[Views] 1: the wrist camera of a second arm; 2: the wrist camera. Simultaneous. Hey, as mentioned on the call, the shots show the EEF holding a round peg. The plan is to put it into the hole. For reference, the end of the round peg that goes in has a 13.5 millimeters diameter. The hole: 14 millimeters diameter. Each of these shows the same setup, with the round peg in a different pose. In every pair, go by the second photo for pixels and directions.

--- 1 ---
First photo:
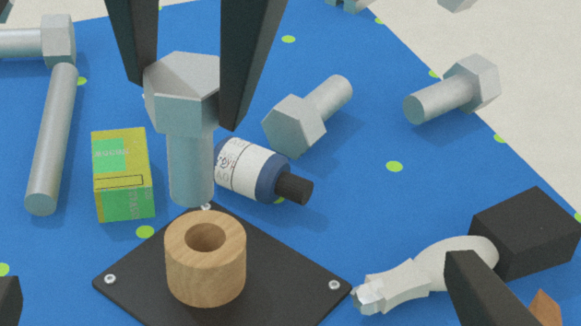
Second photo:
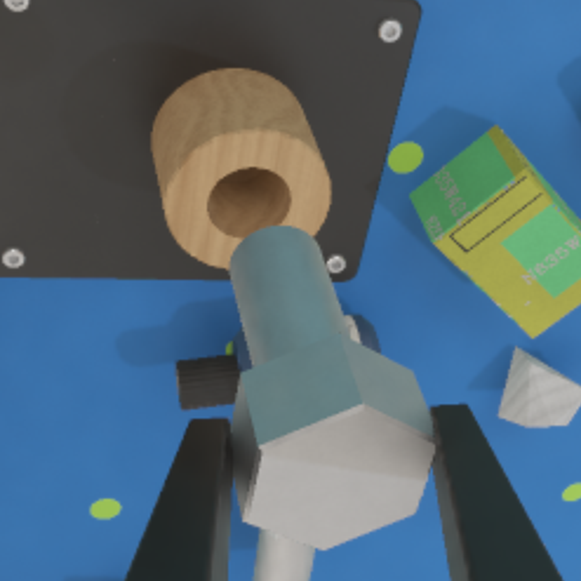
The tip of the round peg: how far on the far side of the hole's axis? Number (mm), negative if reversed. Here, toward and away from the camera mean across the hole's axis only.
-7.1
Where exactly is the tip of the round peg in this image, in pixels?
(275, 263)
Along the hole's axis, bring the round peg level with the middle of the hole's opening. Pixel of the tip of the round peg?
(245, 167)

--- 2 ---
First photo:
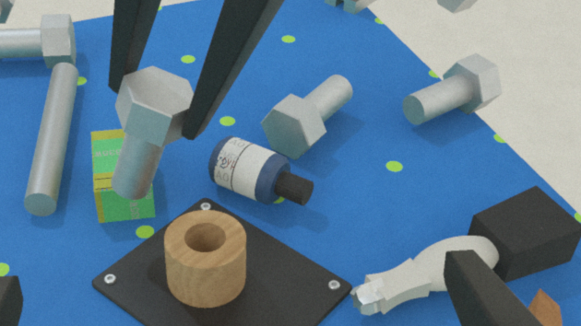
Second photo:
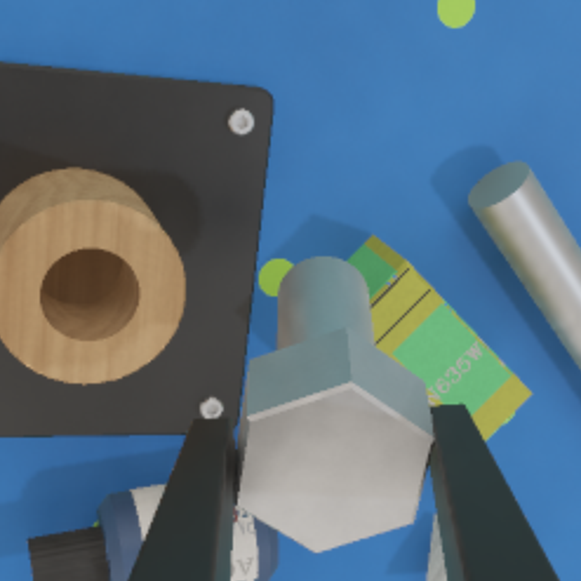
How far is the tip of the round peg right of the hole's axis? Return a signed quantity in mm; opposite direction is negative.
33.0
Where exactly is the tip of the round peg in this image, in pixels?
(323, 297)
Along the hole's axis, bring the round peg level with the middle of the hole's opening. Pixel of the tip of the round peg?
(312, 285)
